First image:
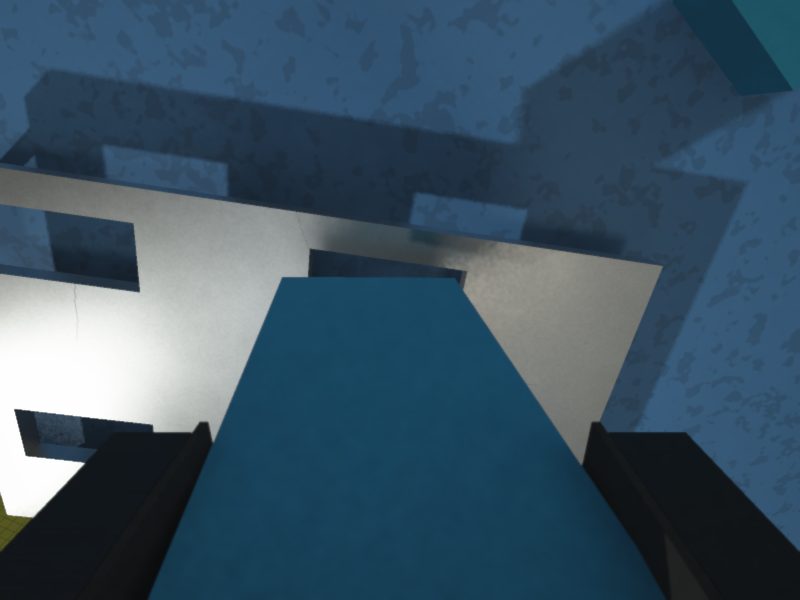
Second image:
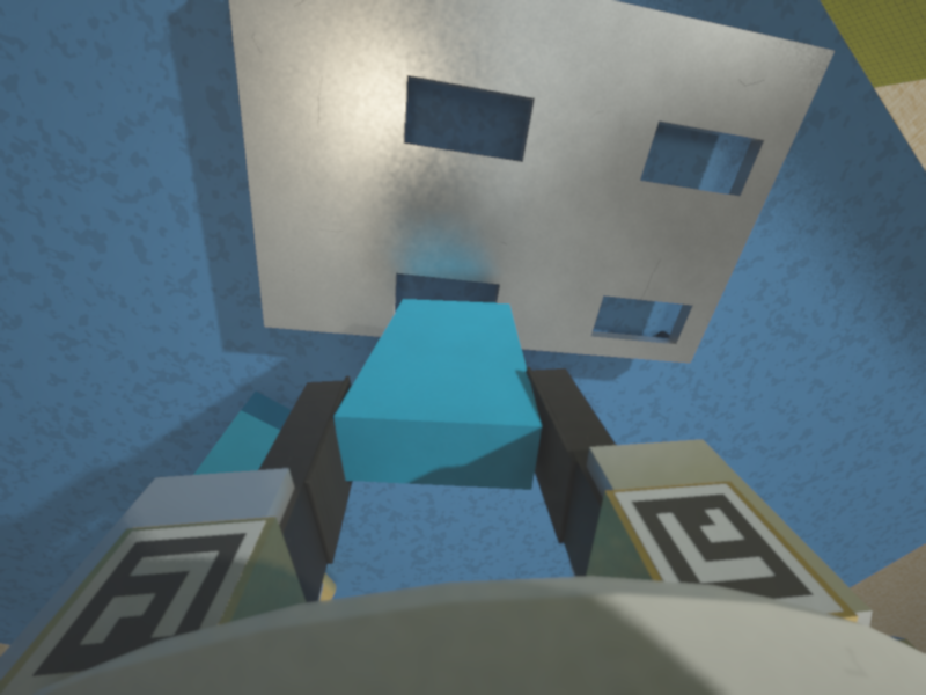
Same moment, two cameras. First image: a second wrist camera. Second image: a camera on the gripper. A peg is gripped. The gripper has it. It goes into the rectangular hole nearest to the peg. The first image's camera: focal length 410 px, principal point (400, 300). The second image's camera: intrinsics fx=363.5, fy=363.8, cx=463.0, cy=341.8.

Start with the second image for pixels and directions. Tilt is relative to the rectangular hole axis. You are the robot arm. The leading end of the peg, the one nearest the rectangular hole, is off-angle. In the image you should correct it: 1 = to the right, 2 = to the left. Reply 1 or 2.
2

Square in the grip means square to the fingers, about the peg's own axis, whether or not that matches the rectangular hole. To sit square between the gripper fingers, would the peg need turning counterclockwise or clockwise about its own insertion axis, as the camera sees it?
Counterclockwise

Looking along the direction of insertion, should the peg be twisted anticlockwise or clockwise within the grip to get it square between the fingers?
anticlockwise

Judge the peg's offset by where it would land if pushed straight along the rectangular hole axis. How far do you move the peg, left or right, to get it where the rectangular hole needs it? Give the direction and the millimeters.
2 mm left

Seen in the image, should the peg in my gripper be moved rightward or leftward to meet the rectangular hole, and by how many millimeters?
Leftward, 2 mm

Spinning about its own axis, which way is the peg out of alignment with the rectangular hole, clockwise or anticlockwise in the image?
It's out anticlockwise.

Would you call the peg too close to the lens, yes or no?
No

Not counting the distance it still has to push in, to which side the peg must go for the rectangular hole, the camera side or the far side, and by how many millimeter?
To the camera side, 3 mm.

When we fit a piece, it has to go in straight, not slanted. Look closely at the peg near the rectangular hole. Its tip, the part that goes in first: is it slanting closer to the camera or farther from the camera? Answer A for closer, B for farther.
B

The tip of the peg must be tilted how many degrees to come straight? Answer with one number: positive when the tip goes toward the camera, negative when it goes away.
+2°
